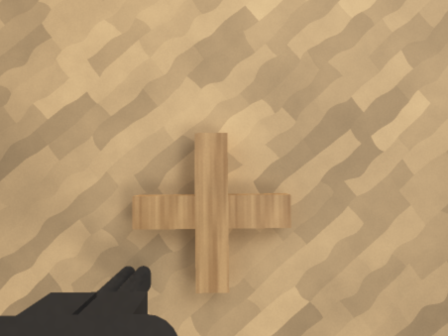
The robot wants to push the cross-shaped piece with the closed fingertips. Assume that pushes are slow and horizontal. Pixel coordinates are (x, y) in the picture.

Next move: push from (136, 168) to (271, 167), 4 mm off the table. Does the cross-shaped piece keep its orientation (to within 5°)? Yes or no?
No
